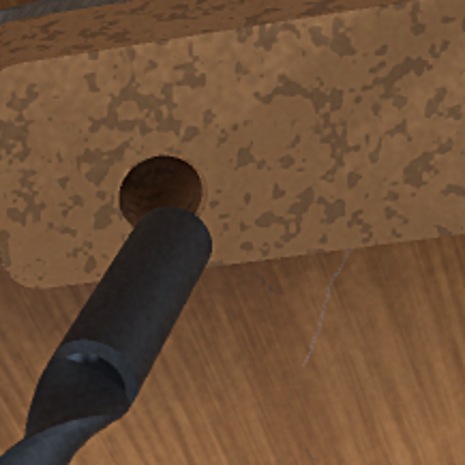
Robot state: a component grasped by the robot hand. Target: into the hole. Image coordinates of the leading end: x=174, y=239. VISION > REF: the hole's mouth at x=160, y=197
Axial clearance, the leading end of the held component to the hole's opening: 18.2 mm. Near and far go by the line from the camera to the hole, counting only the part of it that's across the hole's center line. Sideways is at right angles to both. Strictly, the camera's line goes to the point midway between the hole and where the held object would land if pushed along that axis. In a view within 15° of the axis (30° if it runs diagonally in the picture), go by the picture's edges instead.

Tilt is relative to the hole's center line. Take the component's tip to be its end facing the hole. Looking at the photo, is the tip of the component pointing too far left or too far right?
It's pointing too far right.
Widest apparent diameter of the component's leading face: 65 px
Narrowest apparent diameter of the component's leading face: 56 px
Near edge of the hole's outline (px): x=149, y=160
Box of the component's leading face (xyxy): [142, 210, 206, 267]
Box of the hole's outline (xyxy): [119, 157, 202, 235]
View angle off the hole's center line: 23 degrees
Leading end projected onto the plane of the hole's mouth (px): x=160, y=195
